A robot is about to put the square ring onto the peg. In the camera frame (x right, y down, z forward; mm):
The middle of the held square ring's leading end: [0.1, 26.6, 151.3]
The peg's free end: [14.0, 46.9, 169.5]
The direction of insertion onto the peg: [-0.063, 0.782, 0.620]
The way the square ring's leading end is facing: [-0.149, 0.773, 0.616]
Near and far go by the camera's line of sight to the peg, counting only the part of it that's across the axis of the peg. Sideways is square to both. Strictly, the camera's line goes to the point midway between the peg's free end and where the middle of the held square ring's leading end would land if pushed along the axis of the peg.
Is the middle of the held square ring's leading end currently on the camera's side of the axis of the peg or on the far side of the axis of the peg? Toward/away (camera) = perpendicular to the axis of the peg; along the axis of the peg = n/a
camera's side

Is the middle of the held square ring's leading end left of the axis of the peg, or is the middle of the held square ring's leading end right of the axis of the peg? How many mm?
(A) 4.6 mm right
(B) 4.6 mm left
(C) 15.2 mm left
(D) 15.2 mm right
C

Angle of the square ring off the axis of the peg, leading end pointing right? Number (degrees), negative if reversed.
-5
